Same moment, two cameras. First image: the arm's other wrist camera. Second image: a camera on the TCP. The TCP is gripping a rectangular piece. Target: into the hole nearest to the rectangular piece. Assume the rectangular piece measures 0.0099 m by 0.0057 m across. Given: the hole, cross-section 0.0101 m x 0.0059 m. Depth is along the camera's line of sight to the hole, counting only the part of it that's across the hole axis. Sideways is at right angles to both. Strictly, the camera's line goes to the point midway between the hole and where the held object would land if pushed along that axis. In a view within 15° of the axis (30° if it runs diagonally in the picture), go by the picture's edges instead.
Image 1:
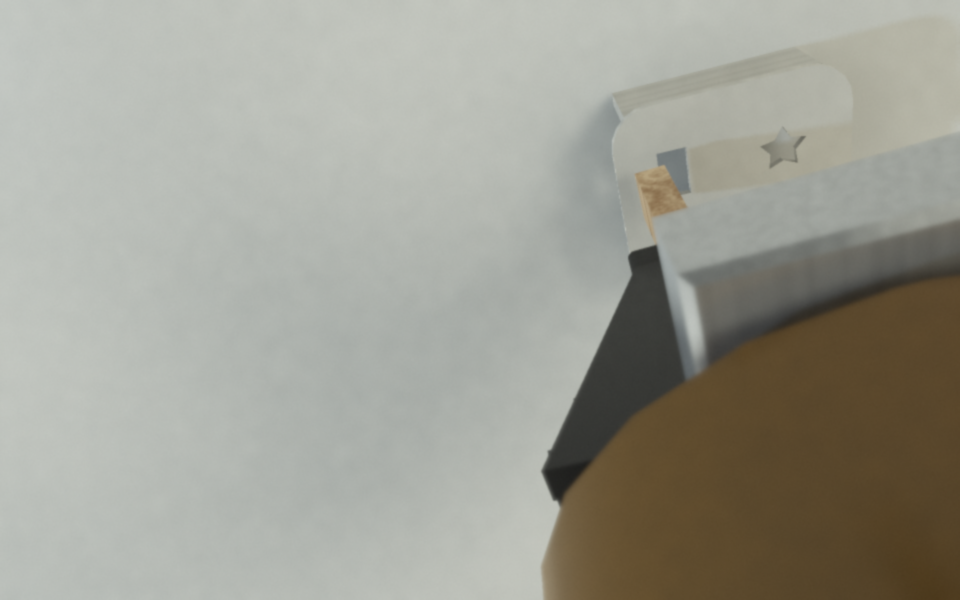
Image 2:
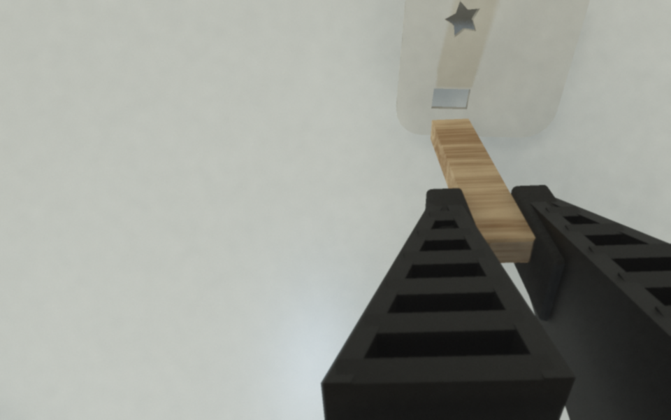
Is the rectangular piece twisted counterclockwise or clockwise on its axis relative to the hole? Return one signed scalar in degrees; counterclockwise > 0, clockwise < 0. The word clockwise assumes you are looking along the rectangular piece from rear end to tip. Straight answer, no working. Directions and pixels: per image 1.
+3.3
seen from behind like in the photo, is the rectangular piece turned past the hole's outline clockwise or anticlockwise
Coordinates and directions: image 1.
anticlockwise
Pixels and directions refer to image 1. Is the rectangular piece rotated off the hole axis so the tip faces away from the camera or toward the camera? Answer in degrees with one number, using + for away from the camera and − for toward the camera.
-2.0
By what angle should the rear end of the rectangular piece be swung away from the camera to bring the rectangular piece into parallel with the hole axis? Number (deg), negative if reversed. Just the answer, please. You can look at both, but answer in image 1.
-2.0
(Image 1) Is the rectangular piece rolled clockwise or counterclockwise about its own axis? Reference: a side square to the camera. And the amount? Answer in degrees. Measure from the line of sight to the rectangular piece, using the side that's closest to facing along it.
Clockwise, 11.8°
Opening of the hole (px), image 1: (674, 173)
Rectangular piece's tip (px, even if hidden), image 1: (653, 191)
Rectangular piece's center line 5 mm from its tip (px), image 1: (658, 202)
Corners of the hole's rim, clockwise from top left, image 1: (656, 153), (686, 146), (691, 192), (662, 199)
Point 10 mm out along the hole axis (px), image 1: (685, 193)
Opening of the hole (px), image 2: (450, 99)
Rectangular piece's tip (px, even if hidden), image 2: (448, 128)
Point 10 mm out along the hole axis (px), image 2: (456, 113)
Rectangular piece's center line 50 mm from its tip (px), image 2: (499, 240)
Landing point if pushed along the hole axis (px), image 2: (444, 117)
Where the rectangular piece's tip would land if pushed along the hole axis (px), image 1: (646, 176)
